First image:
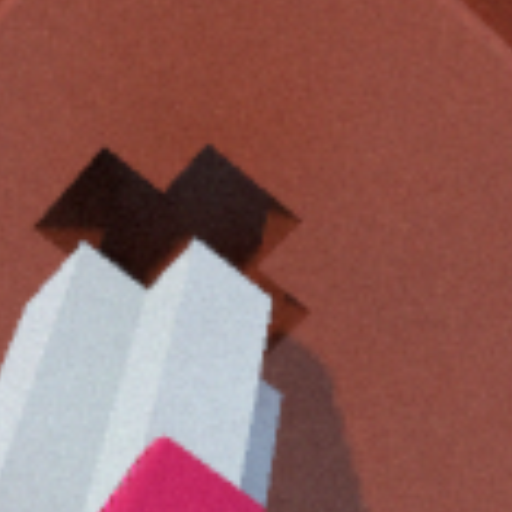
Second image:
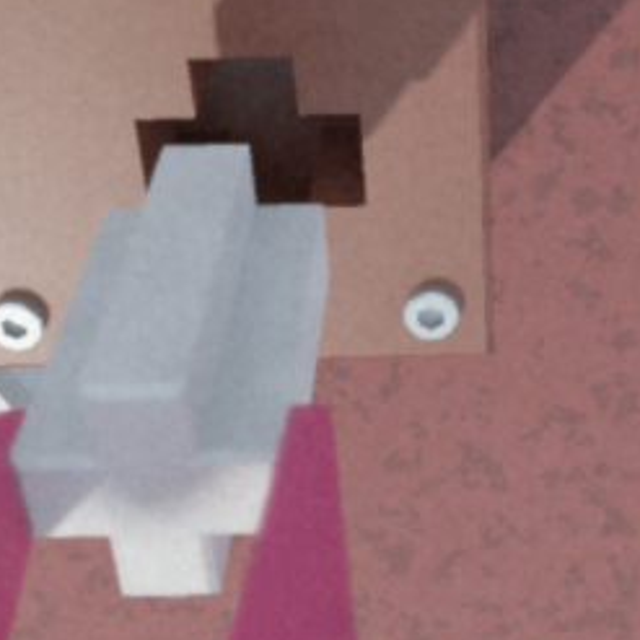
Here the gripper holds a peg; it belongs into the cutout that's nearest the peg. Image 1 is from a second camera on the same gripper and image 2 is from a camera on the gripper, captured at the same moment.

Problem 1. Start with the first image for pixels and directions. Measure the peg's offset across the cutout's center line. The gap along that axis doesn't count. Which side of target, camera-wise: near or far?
Near.
